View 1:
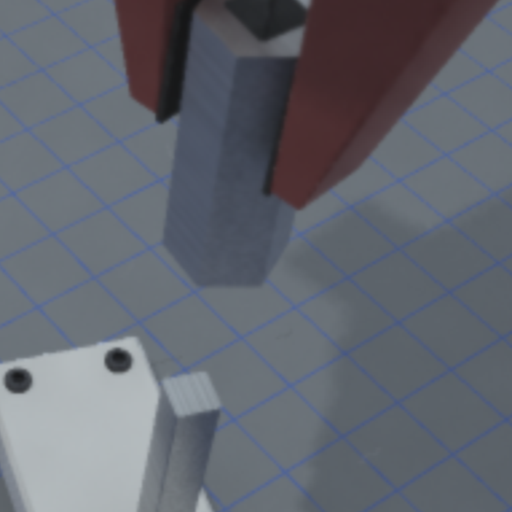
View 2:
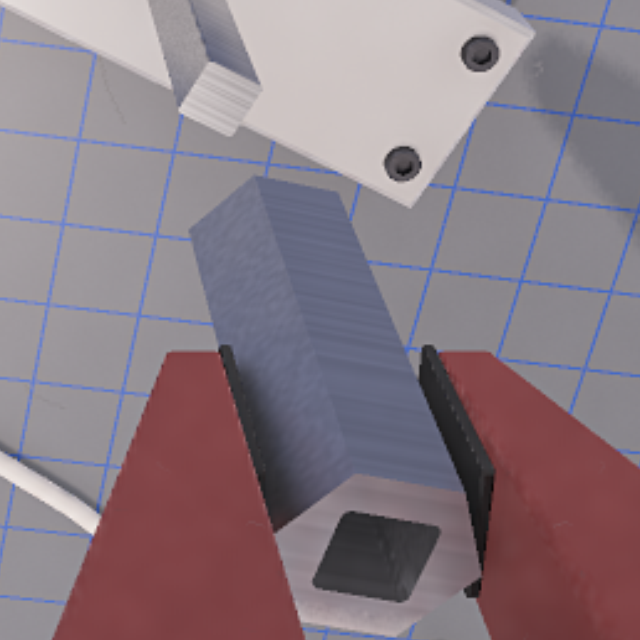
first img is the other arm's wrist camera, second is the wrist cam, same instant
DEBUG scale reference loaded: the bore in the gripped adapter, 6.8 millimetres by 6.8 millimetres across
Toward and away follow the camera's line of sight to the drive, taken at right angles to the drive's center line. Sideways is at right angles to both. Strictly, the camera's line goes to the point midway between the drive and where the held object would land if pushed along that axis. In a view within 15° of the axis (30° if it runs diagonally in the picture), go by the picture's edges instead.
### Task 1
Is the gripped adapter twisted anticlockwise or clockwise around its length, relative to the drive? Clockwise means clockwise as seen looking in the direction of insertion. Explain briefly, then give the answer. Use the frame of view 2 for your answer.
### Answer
Across its leading end, its midline runs from [193, 228] to [347, 259]
Matched to the drive, that would run from [201, 212] to [338, 275]
So it's rolled about 14° anticlockwise
Final answer: anticlockwise
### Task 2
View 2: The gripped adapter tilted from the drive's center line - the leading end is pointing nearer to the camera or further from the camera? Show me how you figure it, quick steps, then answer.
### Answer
Leading end at [270, 244]
30 mm back along its center line: [355, 497]
If it were straight, that would be at [350, 473]
The difference has a component of 25.1 px further from the camera
At about 12.1 px/mm, that's 25.1 / 12.1 = 2.1 mm
Its tail end leans asin(2.1 / 30) = 4° that way, so its leading end points nearer to the camera
Final answer: nearer
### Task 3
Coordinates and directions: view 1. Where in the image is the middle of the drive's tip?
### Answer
[191, 393]
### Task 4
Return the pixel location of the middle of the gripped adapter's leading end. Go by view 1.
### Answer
[224, 245]
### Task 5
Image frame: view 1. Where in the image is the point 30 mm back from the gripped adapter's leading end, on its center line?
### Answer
[261, 53]
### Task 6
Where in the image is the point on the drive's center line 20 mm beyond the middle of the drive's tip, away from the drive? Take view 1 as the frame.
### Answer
[214, 293]
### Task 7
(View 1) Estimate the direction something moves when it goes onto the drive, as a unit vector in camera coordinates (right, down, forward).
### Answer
[-0.01, 0.62, 0.78]
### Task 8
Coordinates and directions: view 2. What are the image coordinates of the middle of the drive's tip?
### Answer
[220, 99]
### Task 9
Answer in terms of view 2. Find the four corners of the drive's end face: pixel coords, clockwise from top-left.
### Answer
[209, 60], [264, 87], [231, 137], [177, 111]
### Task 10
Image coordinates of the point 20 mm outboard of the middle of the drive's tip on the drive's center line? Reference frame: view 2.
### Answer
[253, 195]
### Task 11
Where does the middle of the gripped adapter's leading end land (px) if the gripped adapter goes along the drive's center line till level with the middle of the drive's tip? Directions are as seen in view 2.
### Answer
[220, 99]
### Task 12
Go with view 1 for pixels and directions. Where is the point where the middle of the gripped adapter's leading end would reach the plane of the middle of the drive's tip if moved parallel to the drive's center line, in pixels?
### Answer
[191, 393]
